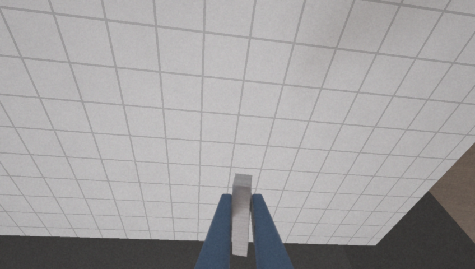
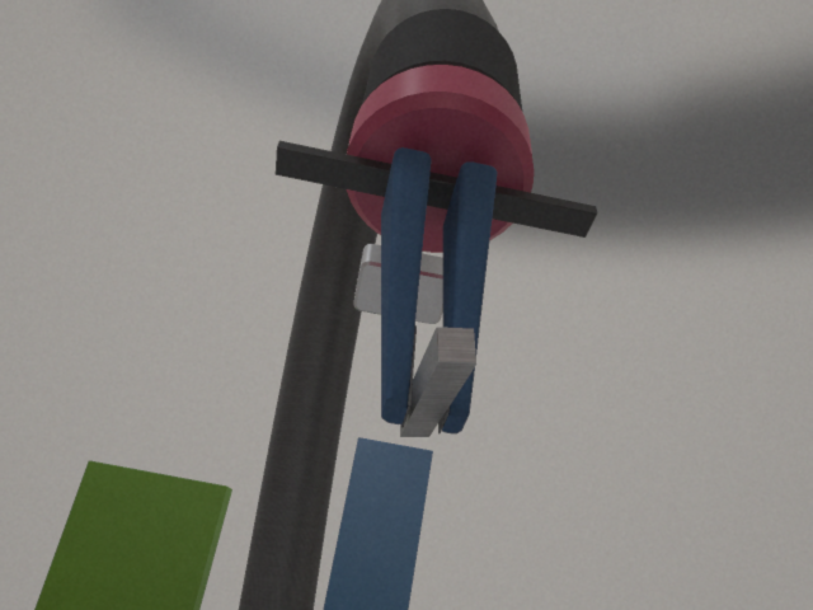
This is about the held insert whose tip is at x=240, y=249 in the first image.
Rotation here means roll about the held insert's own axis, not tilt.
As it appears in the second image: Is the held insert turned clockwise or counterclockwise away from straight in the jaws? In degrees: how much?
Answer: counterclockwise, 8.4°
